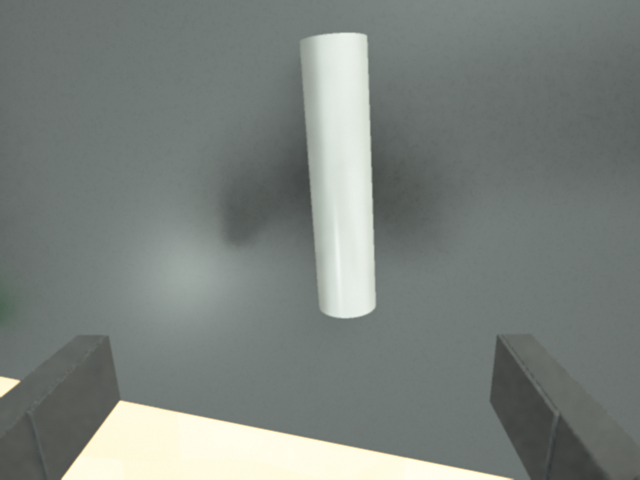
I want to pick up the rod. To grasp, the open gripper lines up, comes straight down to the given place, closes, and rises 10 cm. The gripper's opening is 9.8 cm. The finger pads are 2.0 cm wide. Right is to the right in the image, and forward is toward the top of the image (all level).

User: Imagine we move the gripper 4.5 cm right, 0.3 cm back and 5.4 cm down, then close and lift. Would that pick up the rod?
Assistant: Yes

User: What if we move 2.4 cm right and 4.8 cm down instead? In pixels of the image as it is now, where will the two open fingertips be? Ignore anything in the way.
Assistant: [244, 294] and [514, 292]

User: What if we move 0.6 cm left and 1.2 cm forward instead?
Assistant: [87, 326] and [475, 324]

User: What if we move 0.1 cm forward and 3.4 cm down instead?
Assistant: [164, 306] and [457, 305]

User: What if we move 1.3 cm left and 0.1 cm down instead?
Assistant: [67, 365] and [438, 365]
